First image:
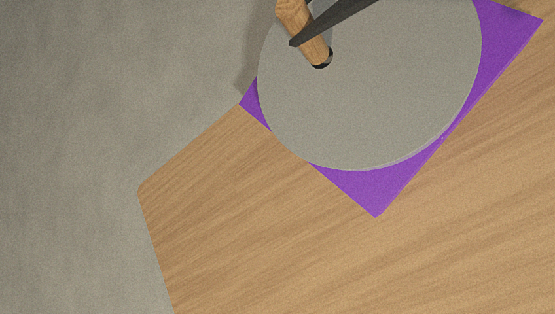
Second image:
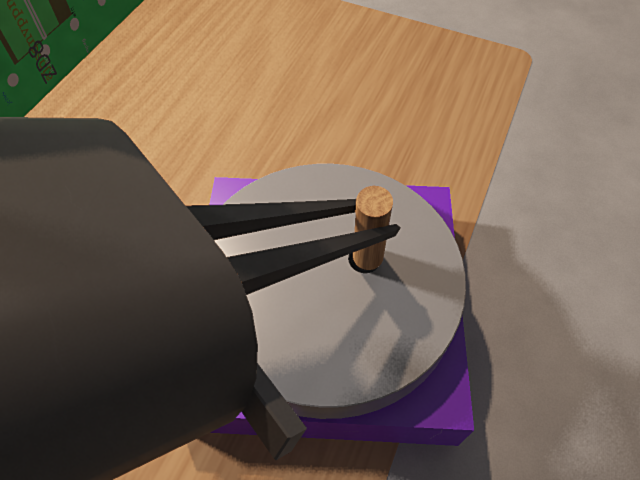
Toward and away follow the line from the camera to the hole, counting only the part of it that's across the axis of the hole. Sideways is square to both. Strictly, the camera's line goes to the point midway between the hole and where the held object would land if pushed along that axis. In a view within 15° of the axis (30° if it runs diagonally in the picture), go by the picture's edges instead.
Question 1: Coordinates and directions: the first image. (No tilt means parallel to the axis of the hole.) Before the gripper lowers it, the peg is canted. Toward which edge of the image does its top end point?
Right
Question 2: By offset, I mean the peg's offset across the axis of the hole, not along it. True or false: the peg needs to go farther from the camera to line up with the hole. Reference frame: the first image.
False
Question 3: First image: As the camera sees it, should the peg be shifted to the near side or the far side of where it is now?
the near side
